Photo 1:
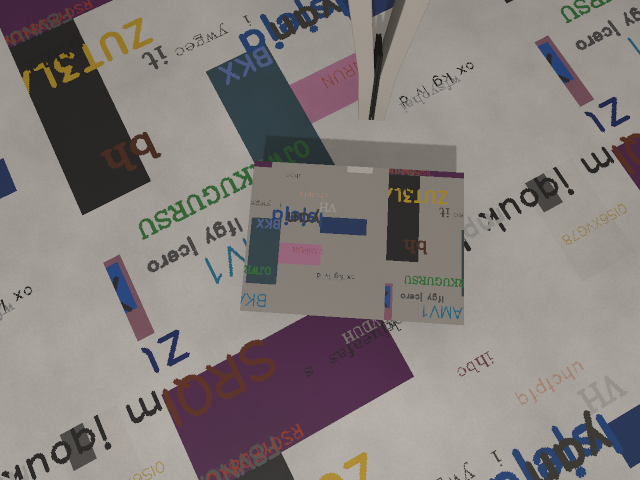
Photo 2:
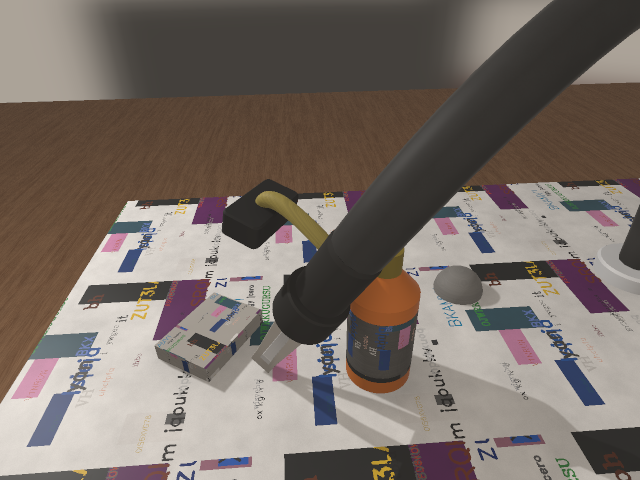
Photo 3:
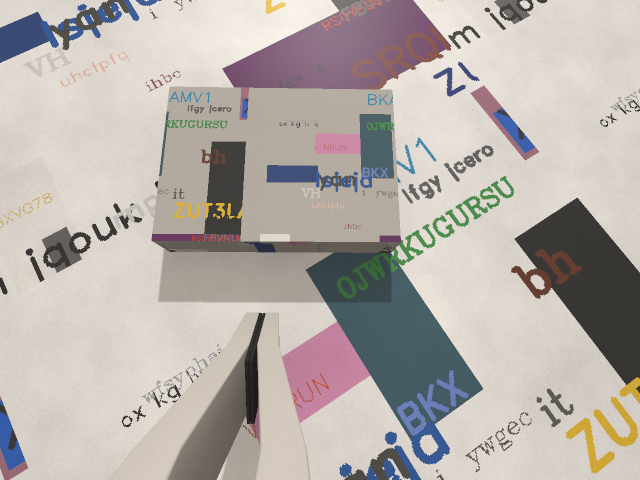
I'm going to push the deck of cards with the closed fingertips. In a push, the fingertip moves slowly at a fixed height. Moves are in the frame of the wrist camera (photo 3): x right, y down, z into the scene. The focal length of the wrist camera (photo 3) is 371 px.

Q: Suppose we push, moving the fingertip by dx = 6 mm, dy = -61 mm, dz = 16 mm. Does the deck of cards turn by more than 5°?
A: No.

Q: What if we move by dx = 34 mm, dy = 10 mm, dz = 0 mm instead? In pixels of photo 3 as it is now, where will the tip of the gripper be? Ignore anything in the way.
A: [351, 366]
